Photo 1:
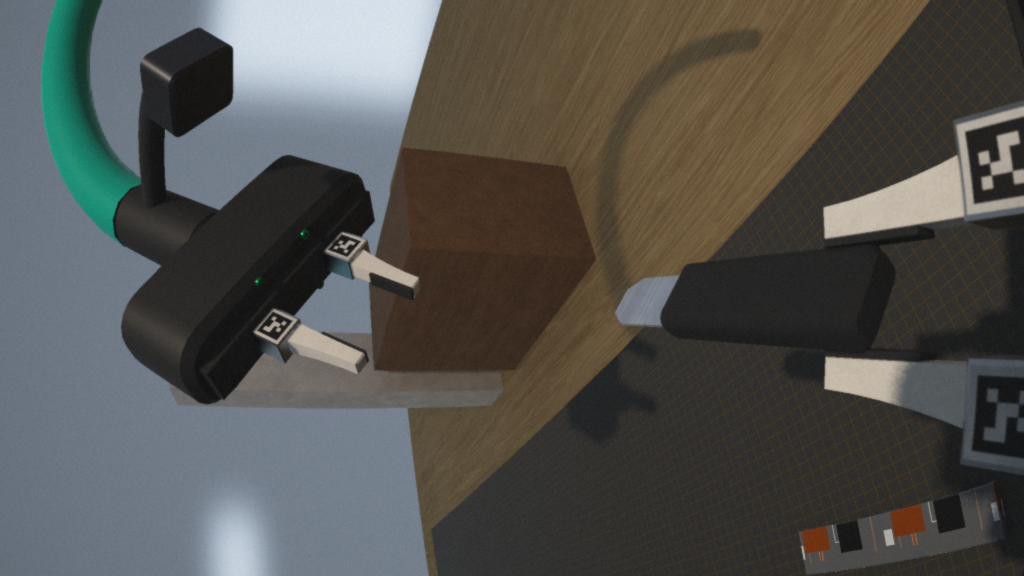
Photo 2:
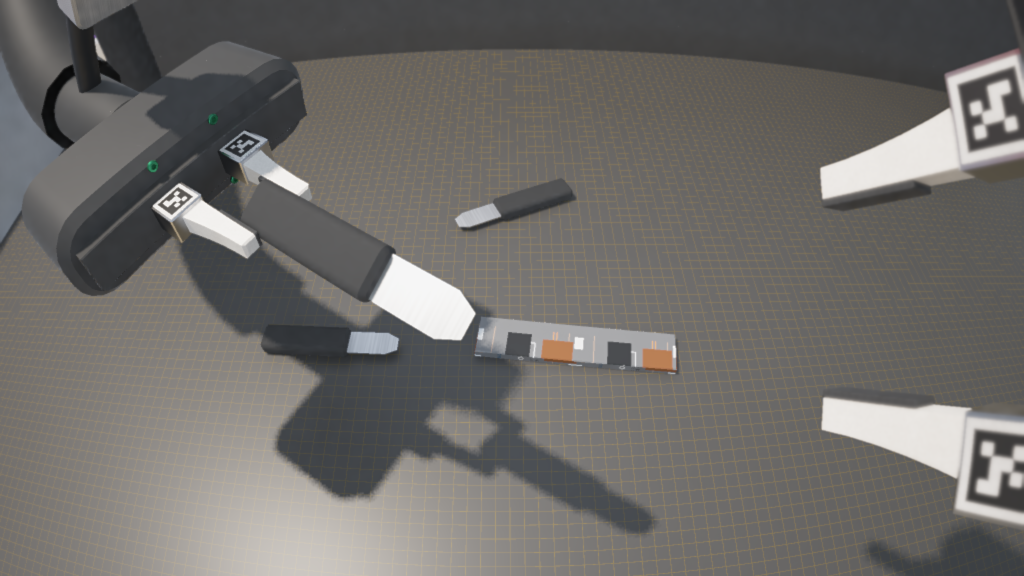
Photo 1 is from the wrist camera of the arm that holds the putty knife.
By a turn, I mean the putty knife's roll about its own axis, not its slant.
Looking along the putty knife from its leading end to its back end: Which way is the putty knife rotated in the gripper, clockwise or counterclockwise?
counterclockwise
